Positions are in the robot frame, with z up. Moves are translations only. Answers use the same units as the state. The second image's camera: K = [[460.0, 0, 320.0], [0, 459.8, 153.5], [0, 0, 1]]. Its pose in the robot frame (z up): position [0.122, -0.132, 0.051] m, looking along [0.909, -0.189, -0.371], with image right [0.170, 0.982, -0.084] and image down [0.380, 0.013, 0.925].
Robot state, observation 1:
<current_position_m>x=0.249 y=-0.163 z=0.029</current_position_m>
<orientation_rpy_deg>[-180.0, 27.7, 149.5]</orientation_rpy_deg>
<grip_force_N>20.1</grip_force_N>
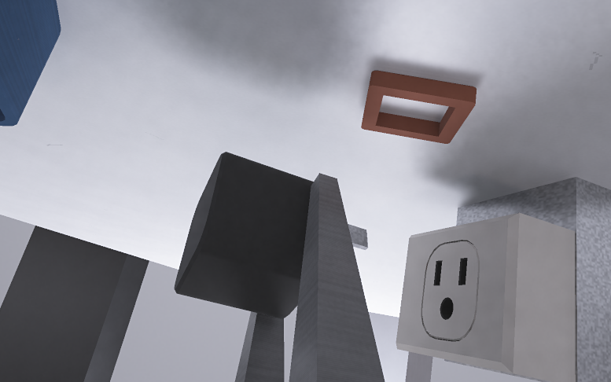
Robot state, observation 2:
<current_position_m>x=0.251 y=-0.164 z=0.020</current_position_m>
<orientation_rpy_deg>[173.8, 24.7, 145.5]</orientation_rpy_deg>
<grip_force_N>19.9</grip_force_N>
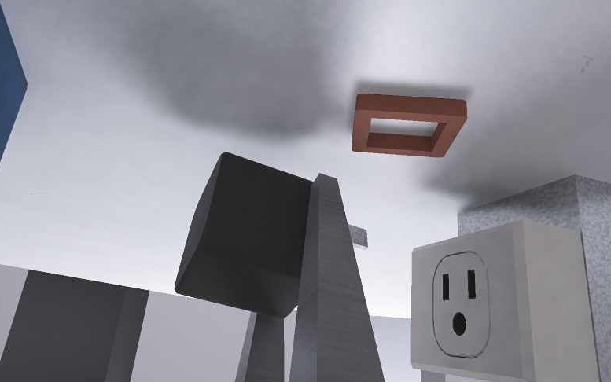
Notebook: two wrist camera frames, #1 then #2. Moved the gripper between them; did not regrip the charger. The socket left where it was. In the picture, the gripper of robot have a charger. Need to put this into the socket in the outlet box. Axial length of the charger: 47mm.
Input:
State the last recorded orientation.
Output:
[173.8, 24.7, 145.5]
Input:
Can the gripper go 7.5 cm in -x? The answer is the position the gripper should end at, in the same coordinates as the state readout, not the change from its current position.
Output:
x=0.176 y=-0.164 z=0.020
